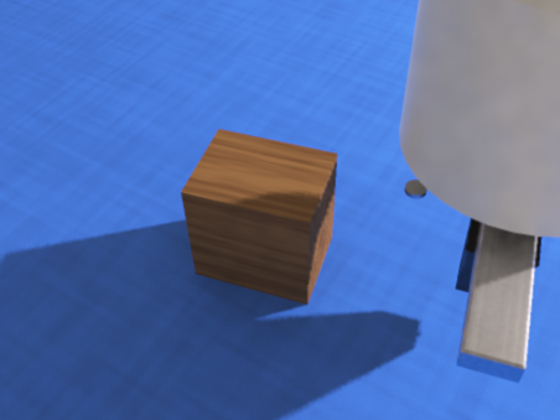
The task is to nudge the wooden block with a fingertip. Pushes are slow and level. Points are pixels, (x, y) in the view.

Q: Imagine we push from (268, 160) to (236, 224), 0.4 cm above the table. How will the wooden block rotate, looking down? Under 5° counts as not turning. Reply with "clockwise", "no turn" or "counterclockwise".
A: counterclockwise

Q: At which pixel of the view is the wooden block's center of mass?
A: (263, 216)
